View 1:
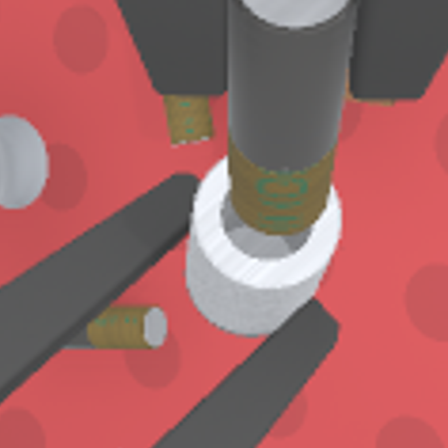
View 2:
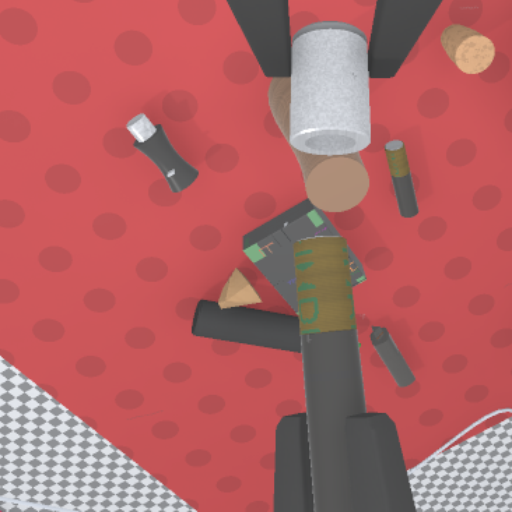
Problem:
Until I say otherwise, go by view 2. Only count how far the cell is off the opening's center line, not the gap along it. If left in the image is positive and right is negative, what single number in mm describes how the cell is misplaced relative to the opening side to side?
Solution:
+2 mm
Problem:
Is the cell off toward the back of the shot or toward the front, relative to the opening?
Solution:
Toward the front
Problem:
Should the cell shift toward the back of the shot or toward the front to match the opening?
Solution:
Toward the back
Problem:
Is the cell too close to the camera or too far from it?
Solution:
Too close
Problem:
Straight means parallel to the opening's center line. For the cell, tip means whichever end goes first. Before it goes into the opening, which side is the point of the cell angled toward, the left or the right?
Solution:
It's angled toward the left.
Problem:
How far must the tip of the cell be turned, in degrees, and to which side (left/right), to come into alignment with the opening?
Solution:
5.7 degrees, right
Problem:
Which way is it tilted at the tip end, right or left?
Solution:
left
